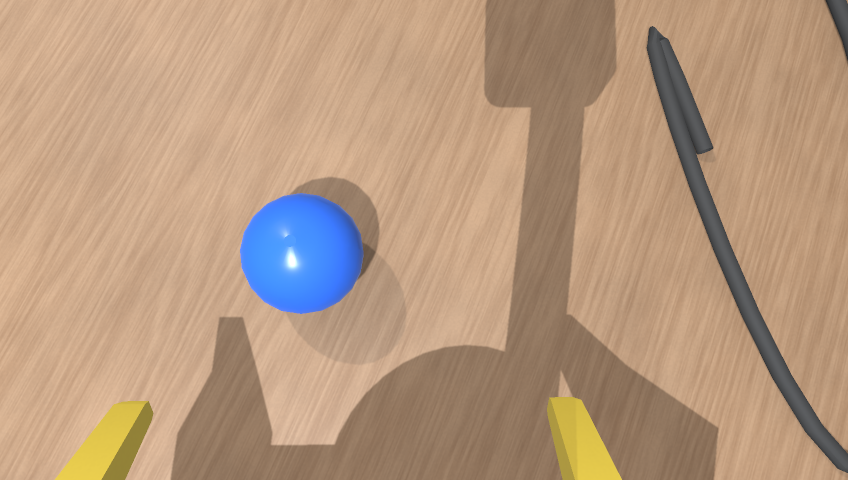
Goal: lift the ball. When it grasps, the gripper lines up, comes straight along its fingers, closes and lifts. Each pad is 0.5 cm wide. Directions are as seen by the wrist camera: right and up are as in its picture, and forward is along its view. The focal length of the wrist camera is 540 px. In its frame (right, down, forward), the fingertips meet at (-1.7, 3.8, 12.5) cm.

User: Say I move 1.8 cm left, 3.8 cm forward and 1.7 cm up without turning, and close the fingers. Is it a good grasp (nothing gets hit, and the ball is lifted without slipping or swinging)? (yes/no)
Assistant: no
